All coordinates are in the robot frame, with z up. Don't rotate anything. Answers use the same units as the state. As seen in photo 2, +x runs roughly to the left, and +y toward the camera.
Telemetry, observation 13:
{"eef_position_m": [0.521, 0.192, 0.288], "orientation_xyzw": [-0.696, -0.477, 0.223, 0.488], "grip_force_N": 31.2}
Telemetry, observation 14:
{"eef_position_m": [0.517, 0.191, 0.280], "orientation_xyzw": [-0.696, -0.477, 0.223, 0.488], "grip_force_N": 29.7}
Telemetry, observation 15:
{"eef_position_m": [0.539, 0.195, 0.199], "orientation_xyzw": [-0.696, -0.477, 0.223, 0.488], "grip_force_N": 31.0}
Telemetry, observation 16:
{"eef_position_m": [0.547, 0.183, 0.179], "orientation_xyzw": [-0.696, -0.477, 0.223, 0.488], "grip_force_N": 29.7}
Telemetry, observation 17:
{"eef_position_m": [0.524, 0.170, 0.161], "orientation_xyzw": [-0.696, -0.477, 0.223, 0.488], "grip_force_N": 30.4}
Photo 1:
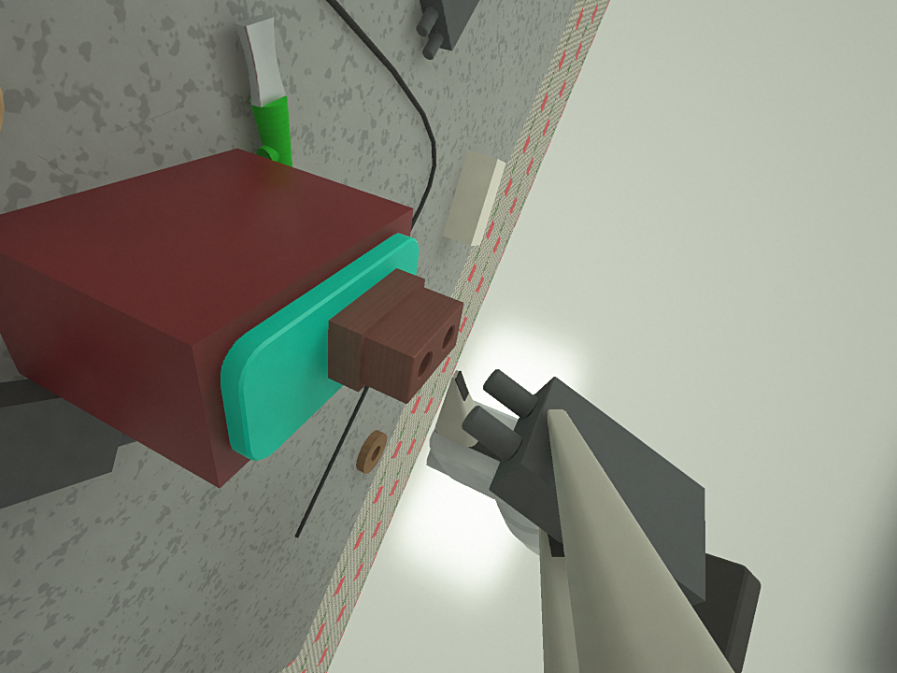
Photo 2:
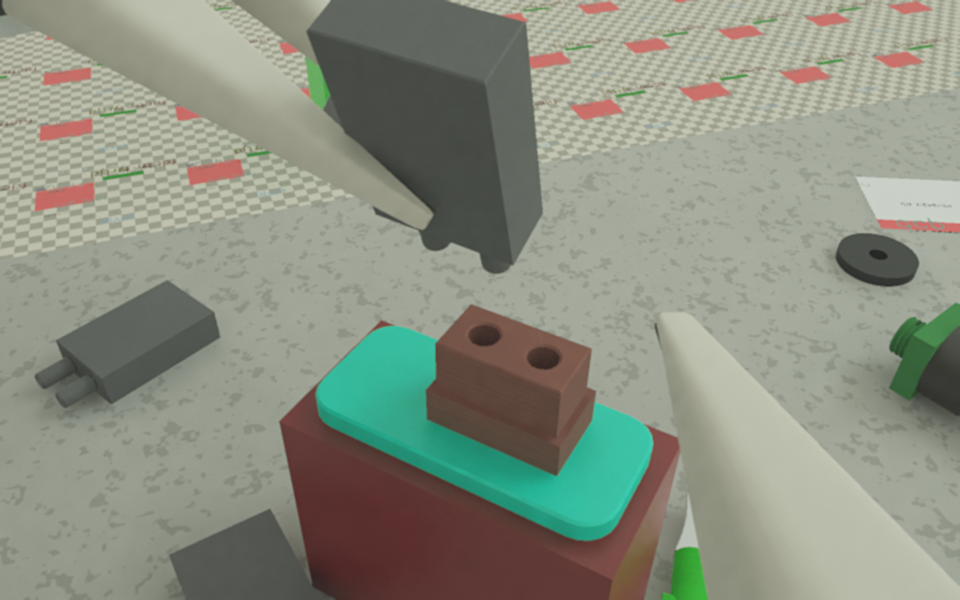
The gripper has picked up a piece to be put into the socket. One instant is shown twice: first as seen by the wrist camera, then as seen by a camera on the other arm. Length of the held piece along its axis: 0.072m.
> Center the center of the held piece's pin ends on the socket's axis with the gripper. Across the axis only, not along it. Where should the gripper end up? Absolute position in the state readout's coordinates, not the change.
[0.512, 0.181, 0.161]
